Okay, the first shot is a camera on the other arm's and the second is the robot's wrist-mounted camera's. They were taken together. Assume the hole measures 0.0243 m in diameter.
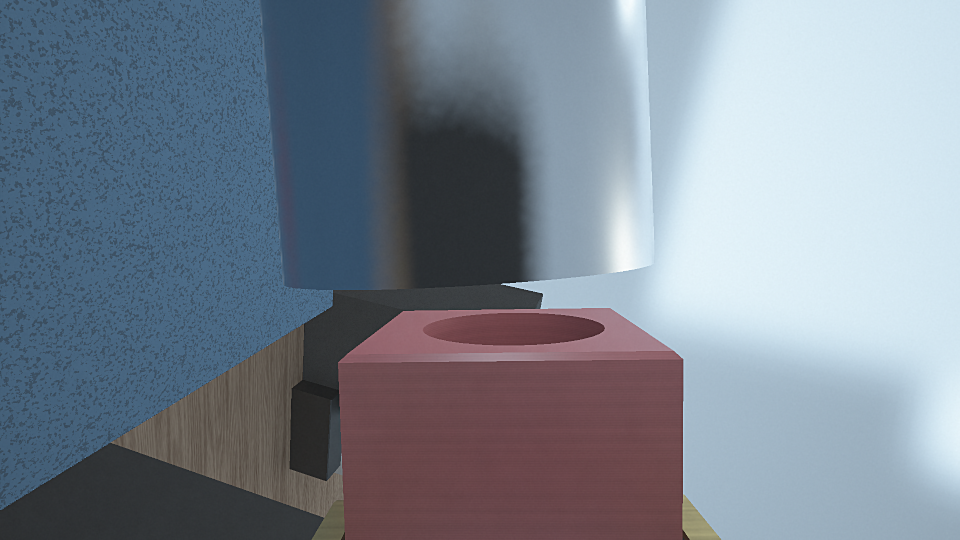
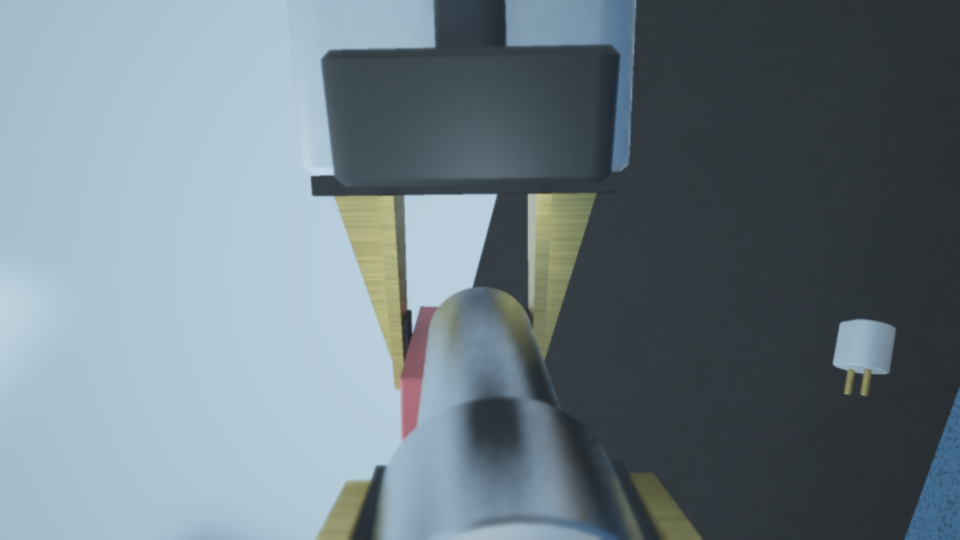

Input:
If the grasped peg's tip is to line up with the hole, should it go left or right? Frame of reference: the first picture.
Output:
right
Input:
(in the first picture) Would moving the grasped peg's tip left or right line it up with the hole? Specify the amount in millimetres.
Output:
right, 3.8 mm
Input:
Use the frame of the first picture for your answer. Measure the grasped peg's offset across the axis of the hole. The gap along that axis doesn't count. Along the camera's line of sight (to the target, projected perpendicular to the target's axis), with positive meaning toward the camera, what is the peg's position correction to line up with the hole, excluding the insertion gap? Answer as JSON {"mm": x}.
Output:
{"mm": -33.8}
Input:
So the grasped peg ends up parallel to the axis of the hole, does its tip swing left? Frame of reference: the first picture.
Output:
yes
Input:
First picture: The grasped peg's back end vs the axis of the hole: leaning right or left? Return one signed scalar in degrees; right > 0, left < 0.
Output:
-2
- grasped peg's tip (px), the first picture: (470, 269)
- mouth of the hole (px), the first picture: (512, 326)
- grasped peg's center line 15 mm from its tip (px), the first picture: (456, 44)
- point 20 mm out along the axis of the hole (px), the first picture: (510, 176)
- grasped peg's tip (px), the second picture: (480, 335)
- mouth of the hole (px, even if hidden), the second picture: (463, 434)
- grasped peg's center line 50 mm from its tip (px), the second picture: (496, 484)
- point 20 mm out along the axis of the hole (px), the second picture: (461, 485)
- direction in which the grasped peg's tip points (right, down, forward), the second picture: [-0.05, -0.29, 0.95]
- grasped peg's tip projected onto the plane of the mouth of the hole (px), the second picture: (479, 318)
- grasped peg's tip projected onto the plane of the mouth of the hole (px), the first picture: (473, 412)
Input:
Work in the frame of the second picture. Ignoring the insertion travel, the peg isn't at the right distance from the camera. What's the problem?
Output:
It's too close to the camera.
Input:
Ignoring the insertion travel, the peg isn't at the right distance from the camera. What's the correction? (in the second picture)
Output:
Move it farther from the camera.
